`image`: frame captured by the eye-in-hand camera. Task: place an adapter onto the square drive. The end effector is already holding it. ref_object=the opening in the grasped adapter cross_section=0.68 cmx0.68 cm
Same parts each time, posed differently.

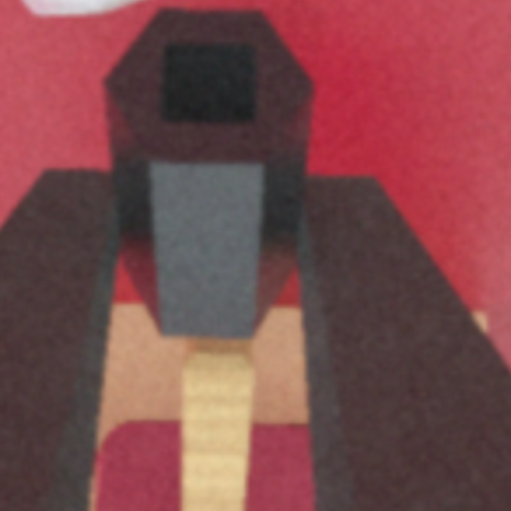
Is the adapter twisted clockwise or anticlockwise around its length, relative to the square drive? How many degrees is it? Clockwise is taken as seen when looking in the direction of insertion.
0°

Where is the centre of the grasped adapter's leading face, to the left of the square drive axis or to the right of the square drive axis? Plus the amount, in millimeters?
Left, 1.1 mm

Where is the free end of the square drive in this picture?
(219, 331)

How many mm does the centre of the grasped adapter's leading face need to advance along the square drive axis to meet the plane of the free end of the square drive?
10.4 mm

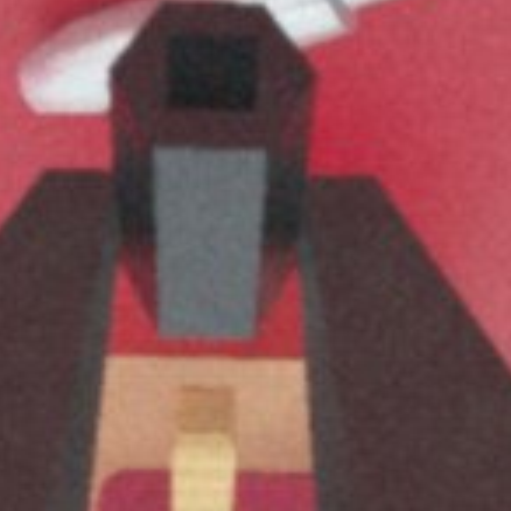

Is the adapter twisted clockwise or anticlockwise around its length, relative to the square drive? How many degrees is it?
0°

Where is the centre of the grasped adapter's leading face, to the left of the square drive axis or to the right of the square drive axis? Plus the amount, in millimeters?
0.0 mm

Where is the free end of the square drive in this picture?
(204, 412)

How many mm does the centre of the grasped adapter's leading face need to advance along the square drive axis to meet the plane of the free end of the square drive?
28.9 mm

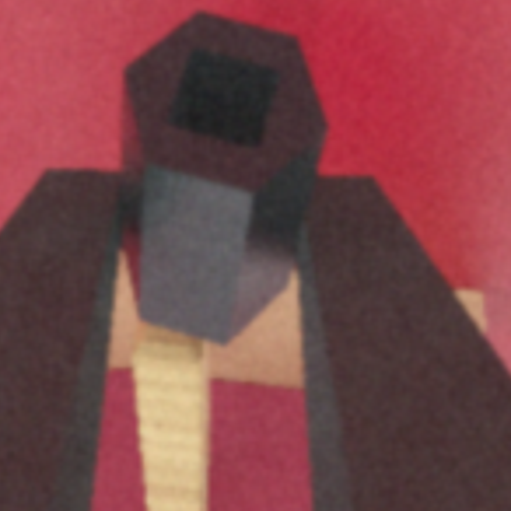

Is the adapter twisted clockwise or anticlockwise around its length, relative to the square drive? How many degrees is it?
Clockwise, 9°

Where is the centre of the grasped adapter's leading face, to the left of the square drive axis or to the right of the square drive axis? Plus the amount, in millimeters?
Right, 3.0 mm

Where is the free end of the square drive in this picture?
(171, 321)

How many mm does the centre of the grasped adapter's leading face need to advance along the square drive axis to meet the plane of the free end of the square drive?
11.1 mm

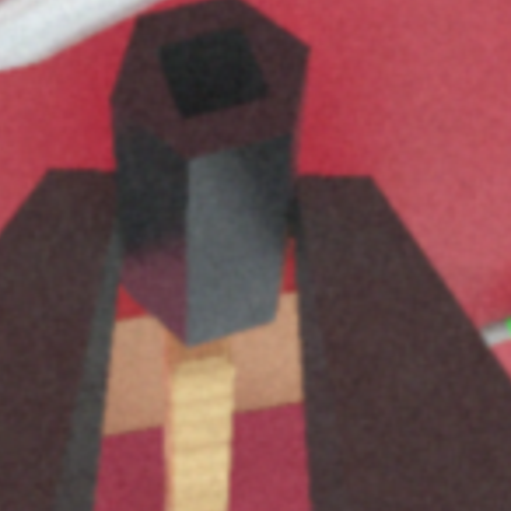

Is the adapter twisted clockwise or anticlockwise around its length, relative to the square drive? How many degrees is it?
Anticlockwise, 8°

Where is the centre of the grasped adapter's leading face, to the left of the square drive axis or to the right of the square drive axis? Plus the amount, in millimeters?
Right, 0.8 mm

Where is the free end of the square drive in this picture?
(197, 339)

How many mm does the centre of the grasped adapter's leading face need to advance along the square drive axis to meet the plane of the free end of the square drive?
20.9 mm

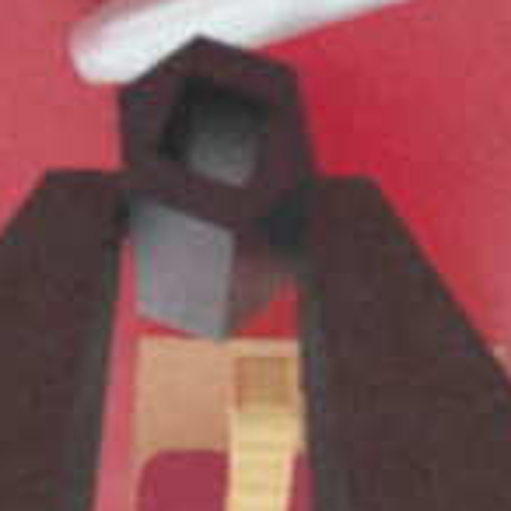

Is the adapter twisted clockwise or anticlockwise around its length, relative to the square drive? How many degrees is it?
Clockwise, 19°

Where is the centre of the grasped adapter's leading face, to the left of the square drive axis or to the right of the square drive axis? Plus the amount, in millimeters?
Left, 6.2 mm

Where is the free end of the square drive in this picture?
(266, 383)

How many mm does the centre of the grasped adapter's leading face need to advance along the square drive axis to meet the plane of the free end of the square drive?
23.5 mm
